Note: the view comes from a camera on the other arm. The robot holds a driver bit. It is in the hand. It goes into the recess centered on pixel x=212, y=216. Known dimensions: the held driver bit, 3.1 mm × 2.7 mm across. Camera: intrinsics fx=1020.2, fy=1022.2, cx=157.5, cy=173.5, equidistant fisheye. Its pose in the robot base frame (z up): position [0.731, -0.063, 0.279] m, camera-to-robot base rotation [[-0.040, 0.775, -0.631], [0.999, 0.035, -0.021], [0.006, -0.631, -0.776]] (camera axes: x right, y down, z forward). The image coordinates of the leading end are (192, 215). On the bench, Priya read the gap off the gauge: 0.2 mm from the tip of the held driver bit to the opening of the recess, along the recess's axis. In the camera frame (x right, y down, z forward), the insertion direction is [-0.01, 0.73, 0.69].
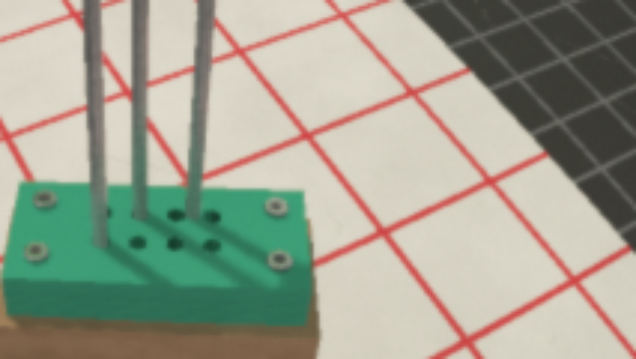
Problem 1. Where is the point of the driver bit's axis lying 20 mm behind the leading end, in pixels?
(198, 130)
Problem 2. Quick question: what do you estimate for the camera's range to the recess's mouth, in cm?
18.3 cm
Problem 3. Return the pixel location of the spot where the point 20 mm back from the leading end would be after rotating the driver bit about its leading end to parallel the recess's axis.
(196, 130)
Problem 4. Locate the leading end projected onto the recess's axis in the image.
(212, 215)
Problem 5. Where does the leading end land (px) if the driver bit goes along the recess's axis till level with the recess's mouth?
(192, 215)
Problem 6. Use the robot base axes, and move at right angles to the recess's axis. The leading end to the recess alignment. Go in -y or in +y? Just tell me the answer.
+y
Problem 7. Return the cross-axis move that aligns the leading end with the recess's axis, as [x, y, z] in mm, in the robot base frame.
[-0.1, 3.6, 0.0]
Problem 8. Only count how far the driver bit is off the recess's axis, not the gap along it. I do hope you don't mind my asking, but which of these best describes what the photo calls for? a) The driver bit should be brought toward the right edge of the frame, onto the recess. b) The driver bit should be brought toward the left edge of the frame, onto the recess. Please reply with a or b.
a
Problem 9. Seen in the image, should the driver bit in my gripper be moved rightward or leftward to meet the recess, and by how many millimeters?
Rightward, 3.6 mm
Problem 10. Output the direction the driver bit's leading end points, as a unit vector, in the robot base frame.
[0.13, -0.01, -0.99]
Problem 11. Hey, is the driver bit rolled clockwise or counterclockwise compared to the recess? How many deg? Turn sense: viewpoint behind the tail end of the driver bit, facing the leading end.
Can't tell exactly from this view: somewhere between 31.0 degrees clockwise and 25.0 degrees counterclockwise. A closer look or another angle would help.
